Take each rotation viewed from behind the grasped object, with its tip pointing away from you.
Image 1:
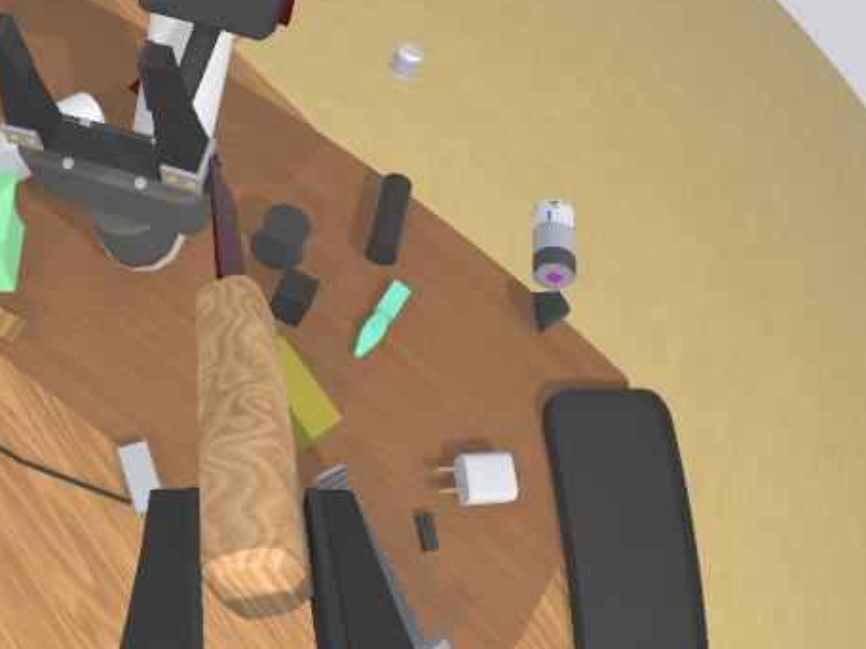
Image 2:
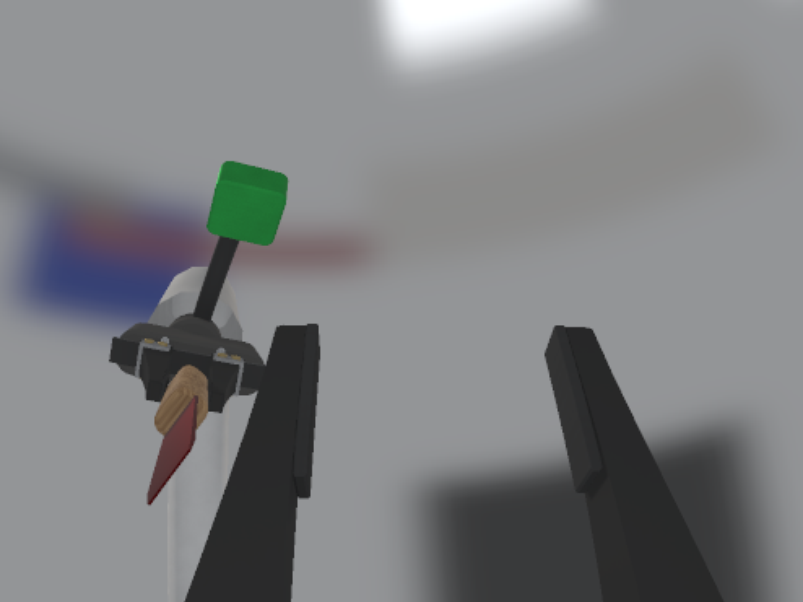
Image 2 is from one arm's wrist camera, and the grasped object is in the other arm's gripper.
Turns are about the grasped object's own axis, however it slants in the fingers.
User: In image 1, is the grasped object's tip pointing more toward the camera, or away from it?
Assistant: Away

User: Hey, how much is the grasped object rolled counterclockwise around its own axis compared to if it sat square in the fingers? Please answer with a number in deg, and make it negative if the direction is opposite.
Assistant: +27.5
